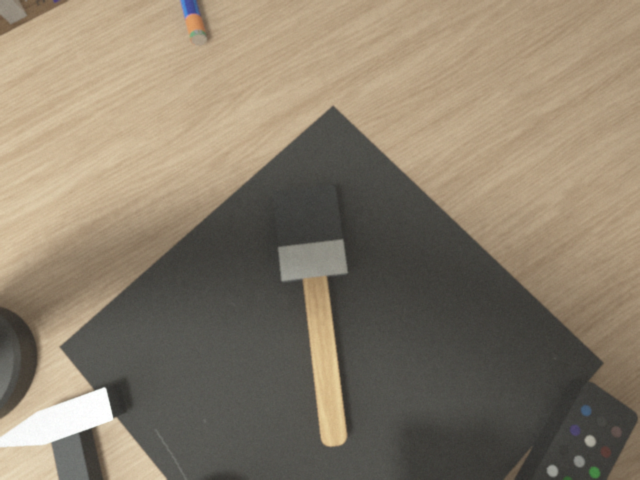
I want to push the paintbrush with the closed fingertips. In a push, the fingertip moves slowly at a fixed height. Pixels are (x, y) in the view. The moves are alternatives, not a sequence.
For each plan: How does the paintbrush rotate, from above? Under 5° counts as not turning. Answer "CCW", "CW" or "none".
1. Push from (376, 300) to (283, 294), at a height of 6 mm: CW
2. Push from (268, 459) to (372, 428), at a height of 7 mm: CCW
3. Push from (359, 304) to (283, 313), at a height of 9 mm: CW
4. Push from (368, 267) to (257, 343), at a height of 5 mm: CW
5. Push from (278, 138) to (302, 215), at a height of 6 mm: none
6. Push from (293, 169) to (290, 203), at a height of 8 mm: none
